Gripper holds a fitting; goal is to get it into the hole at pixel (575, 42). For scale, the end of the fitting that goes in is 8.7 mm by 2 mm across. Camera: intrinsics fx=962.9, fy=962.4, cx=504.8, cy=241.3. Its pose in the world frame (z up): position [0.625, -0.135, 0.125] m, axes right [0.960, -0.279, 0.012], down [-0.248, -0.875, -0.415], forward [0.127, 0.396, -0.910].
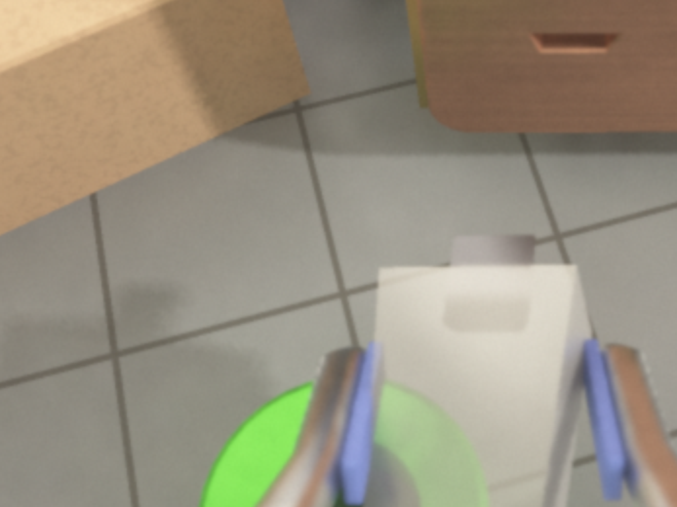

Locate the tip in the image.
[496, 240]

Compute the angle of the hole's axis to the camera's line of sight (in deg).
54

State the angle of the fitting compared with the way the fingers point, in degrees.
36

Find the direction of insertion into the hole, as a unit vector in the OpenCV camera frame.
[-0.02, -0.91, 0.42]

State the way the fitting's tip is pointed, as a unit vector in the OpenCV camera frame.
[0.09, -0.85, 0.52]

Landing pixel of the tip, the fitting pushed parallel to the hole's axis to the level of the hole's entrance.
[493, 39]

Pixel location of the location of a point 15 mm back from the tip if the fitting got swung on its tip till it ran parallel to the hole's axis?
[498, 377]

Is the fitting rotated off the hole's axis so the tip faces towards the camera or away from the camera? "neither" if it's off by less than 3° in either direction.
Away

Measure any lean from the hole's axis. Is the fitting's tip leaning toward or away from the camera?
It's leaning away from the camera.

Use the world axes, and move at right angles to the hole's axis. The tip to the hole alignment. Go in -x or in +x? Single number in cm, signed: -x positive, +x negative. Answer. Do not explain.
-0.9

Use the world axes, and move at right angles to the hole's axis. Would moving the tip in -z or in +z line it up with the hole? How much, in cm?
0.1 cm -z

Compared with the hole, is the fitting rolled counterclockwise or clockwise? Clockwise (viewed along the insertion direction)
Counterclockwise

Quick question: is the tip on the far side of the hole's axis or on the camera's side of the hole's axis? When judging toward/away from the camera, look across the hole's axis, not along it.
Camera's side

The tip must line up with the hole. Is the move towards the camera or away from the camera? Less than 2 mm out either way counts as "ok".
ok

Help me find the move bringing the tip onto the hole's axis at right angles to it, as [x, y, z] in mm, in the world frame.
[9.2, -2.5, -0.8]

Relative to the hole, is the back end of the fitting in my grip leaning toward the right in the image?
No

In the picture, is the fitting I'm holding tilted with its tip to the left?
No

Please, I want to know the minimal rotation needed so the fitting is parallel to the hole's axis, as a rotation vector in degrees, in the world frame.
[7, -2, 6]

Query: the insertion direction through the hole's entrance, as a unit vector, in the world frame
[0.26, 0.96, 0.00]
